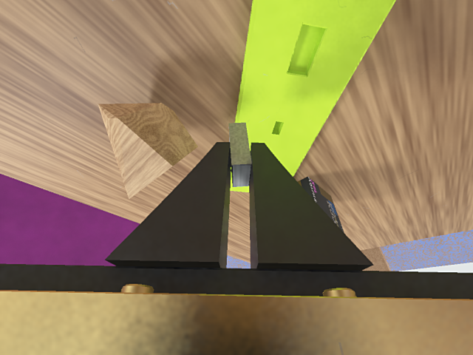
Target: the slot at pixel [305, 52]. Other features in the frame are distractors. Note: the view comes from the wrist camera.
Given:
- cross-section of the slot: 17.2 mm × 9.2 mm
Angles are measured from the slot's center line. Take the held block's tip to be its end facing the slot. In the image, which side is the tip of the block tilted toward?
Left
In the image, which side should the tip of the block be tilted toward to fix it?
Right
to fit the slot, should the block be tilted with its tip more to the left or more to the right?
right
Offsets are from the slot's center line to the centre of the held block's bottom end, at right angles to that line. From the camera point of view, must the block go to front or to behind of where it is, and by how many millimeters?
To front, 14.0 mm
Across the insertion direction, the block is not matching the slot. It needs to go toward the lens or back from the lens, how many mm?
Toward the lens, 14.0 mm.
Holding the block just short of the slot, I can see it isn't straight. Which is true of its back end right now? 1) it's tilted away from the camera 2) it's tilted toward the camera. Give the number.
1
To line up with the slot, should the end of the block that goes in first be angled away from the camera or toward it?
away
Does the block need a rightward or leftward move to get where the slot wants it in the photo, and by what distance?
Rightward, 33.6 mm
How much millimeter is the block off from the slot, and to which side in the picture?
33.6 mm to the left
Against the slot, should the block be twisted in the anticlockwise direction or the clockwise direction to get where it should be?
clockwise
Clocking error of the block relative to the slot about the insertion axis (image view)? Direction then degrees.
CCW 8 deg
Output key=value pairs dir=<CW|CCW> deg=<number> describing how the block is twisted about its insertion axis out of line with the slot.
dir=CCW deg=8
